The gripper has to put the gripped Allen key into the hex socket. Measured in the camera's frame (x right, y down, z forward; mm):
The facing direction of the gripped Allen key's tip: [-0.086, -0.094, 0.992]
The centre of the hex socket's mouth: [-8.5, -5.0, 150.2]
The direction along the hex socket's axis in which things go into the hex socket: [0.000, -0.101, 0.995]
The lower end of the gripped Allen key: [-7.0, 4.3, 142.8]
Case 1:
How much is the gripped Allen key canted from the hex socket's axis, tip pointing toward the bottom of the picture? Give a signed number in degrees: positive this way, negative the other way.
0
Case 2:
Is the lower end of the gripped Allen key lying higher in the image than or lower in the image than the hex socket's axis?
lower
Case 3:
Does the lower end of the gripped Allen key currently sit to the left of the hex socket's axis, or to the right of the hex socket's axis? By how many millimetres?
right, 2 mm
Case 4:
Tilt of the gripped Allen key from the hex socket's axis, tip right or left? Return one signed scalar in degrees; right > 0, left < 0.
-5
